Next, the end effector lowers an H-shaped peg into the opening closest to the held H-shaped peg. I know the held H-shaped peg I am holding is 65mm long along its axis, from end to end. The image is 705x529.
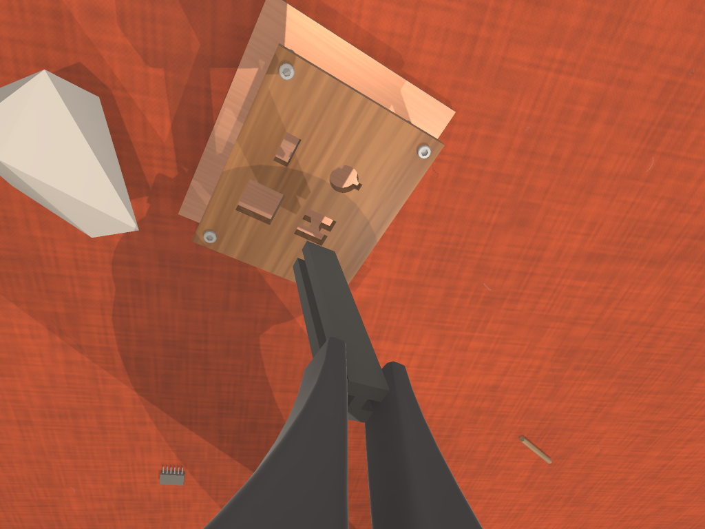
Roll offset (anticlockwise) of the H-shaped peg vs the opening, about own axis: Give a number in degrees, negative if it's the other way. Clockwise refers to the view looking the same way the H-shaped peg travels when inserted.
0
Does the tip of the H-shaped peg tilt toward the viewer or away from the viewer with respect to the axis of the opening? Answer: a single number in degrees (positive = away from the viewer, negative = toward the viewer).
+2
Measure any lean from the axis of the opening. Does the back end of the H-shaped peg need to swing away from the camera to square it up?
Yes
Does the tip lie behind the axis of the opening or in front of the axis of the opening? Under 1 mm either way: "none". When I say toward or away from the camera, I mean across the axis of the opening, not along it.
none
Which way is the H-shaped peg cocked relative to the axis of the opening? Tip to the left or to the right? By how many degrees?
8 degrees left
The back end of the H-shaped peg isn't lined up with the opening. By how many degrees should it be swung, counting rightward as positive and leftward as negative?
-8°
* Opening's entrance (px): [315, 227]
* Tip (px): [313, 258]
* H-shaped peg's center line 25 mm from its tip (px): [326, 300]
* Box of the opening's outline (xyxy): [295, 208, 334, 245]
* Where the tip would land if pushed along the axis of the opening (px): [312, 229]
